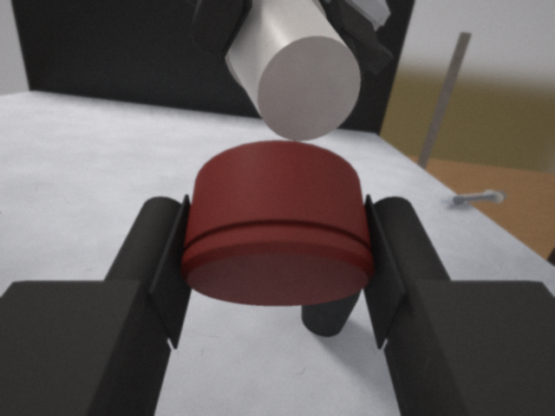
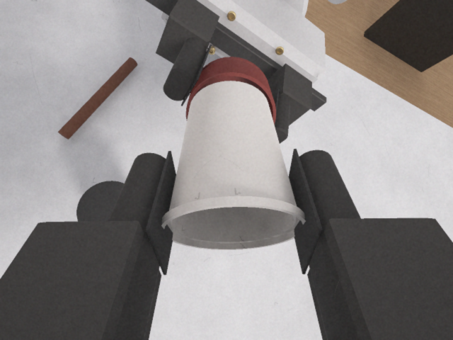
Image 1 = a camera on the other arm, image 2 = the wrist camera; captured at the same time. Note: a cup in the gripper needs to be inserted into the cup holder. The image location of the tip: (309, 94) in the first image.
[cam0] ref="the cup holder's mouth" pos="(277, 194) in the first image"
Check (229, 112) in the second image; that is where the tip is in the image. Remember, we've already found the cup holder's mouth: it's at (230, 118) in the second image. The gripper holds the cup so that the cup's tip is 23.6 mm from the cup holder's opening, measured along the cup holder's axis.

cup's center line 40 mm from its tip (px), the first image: (278, 47)
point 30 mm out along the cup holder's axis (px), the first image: (277, 112)
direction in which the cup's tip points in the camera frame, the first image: [0.20, 0.67, -0.71]
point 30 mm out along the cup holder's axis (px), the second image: (231, 156)
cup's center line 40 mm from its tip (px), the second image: (233, 220)
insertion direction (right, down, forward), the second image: [0.01, -0.64, 0.77]
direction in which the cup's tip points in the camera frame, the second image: [-0.02, -0.86, 0.51]
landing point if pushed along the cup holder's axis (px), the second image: (229, 87)
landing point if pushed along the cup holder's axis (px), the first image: (315, 165)

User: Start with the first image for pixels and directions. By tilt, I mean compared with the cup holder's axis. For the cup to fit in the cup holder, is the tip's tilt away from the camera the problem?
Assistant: No

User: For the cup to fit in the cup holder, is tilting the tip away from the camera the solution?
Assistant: Yes

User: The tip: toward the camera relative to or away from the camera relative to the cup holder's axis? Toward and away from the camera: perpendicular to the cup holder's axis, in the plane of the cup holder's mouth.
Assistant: toward

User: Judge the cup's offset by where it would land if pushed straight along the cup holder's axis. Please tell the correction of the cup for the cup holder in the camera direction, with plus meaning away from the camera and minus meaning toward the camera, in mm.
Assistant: +11 mm

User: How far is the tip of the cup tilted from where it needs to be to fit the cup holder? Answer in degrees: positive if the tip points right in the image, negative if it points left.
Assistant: +13°

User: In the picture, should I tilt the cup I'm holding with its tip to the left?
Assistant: Yes

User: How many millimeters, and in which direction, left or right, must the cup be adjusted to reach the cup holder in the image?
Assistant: 9 mm, left

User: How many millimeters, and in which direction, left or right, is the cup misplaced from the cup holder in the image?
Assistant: 9 mm, right

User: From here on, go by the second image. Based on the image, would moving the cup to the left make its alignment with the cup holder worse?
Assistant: Yes

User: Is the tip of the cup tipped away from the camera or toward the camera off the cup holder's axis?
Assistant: toward

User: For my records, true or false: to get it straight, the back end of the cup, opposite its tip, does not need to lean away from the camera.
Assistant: True
